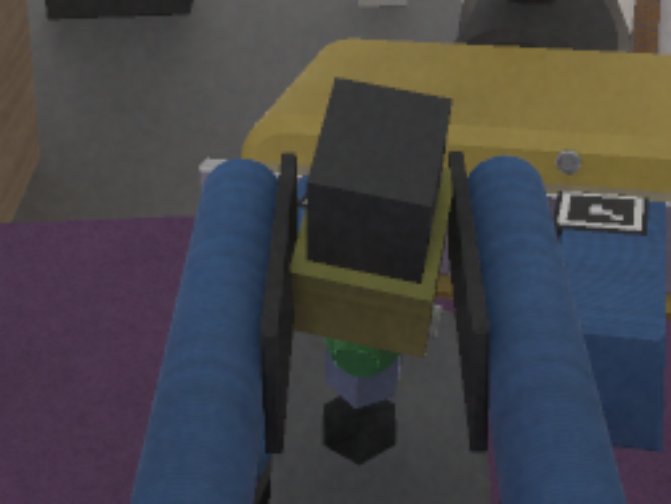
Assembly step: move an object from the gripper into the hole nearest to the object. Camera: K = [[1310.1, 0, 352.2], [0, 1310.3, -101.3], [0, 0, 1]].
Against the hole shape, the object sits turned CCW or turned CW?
CW
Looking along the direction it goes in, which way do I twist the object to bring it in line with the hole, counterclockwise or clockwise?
Twist it 12° counterclockwise.
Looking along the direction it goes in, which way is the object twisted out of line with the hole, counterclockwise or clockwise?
It's twisted 12° clockwise out of line.
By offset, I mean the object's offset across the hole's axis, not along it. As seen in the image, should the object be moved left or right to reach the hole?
Left
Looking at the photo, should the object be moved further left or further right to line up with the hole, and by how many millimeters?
Further left, 0.7 mm
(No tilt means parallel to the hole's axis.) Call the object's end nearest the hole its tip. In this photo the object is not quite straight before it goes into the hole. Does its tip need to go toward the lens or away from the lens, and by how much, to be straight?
Toward the lens, 5°
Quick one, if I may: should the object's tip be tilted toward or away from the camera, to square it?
Toward
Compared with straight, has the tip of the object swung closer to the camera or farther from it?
farther
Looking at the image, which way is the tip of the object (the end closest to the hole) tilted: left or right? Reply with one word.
left
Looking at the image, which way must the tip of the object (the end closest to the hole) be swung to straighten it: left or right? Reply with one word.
right
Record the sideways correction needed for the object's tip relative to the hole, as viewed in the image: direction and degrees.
Right, 3°
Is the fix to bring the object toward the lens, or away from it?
Toward the lens, 1.3 mm.
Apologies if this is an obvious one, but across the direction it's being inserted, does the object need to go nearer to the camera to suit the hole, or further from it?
nearer
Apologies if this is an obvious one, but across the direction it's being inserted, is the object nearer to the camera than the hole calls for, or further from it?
further
